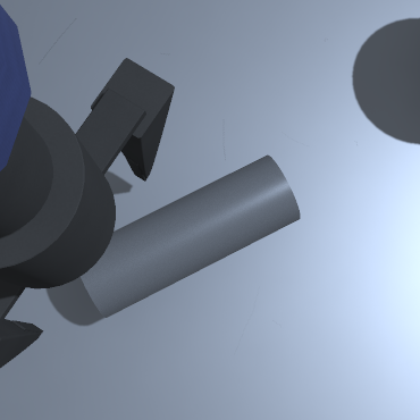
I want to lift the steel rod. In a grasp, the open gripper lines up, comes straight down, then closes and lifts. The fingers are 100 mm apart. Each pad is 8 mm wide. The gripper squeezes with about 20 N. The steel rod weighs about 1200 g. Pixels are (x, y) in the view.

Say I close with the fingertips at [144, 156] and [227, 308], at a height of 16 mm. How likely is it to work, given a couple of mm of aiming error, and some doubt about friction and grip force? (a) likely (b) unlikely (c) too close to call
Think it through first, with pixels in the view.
Way in: clear.
The fingers overlap it by 25 mm from their tips.
Width at the pads: 40 mm
Once gripped, the pads press on it head-on.
Weight: about 1200 g
Center of mass: [187, 235], 1 mm horizontally from the middle of where it's gripped
The pads can hold that.
Answer: a
